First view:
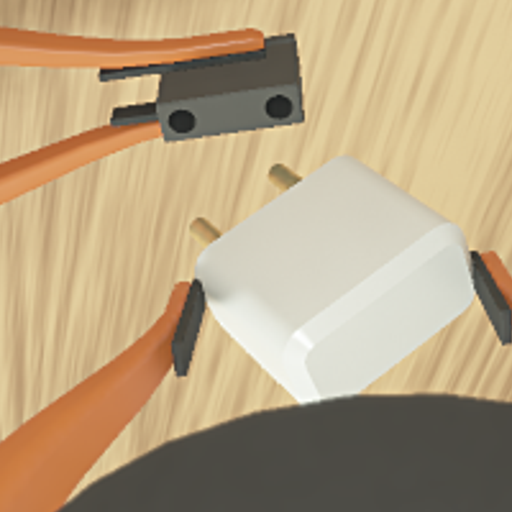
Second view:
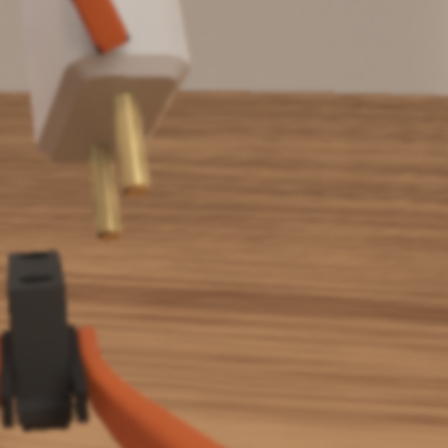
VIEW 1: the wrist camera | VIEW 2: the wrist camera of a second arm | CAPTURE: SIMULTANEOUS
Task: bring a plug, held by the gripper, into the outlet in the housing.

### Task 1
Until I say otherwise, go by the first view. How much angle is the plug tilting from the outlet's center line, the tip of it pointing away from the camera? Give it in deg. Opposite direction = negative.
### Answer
8

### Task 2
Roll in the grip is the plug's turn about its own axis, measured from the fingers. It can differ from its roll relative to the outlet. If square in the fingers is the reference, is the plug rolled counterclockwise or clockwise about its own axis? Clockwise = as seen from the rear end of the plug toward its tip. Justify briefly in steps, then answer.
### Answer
Across its tip, its midline runs from (189, 232) to (284, 166)
Square in the fingers, that would run from (185, 220) to (287, 178)
So it's rolled about 14° counterclockwise
=> counterclockwise

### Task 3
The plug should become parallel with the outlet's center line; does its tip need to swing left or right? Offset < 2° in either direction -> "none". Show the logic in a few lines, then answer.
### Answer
Tip at (237, 199)
50 mm back along its center line: (389, 323)
If it were straight, that would be at (234, 378)
The difference has a component of 154.3 px right
At about 6.21 px/mm, that's 154.3 / 6.21 = 24.8 mm
Its rear end leans asin(24.8 / 50) = 30° that way, so its tip points left
=> right

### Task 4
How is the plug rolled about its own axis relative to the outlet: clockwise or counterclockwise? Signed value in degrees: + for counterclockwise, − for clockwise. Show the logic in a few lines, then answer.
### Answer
Across its tip, its midline runs from (189, 232) to (284, 166)
Matched to the outlet, that would run from (185, 223) to (287, 175)
So it's rolled about 11° counterclockwise
=> 11

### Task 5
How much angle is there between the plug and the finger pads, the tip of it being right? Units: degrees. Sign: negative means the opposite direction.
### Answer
-31

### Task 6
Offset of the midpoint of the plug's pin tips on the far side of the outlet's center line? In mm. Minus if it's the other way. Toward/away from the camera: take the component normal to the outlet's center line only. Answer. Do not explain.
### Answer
14.7

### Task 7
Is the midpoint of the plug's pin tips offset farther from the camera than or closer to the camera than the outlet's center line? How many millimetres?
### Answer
farther, 14.7 mm
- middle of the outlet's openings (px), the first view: (230, 114)
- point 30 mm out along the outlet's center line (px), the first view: (227, 203)
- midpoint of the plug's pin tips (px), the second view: (122, 216)
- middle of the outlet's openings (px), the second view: (34, 266)
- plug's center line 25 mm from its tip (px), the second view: (104, 80)
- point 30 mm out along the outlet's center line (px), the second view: (21, 82)
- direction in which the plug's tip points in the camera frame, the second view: [0.09, 0.94, -0.32]
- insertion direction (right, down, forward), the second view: [0.07, 0.97, 0.21]
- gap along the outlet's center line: 7.5 mm
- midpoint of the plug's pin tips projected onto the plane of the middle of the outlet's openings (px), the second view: (125, 261)
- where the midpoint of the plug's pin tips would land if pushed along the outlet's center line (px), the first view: (237, 177)

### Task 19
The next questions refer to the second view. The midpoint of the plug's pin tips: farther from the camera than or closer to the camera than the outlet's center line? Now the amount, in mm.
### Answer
closer, 0.5 mm
